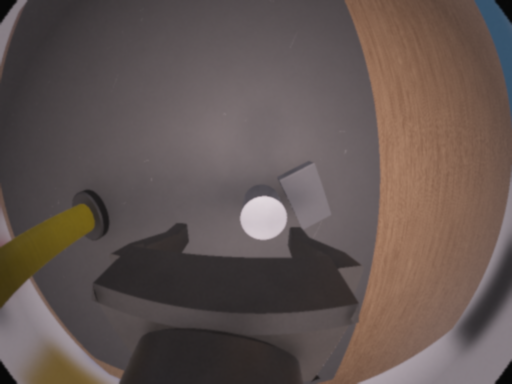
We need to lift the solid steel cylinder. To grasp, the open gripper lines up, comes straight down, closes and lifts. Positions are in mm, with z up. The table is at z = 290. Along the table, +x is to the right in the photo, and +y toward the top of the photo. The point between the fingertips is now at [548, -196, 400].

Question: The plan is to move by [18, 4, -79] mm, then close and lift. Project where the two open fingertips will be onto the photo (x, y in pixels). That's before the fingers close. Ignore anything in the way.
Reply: [224, 200] and [291, 201]

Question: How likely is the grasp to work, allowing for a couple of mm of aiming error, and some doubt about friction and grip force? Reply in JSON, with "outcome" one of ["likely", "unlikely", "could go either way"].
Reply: {"outcome": "likely"}

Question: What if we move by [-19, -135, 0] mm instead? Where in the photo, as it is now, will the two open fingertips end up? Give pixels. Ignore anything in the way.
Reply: [194, 332] and [261, 336]

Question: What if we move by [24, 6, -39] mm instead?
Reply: [224, 209] and [306, 211]

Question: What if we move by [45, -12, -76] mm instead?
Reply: [248, 214] and [313, 215]

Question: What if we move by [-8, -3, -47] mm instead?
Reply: [195, 215] and [272, 218]
